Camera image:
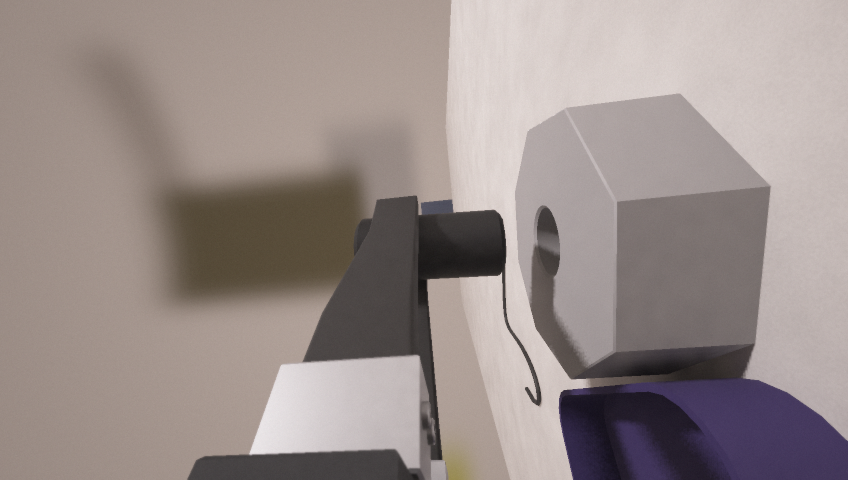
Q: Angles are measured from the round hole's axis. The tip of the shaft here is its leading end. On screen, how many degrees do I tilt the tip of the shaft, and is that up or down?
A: 2°, up
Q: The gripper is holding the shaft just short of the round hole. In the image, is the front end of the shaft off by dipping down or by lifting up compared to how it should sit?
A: down
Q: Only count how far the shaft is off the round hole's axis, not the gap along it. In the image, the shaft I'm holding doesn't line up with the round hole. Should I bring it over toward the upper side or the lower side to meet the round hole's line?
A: lower
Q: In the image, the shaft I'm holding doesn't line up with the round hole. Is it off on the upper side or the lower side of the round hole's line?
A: upper
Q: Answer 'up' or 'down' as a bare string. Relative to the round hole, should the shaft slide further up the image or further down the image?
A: down
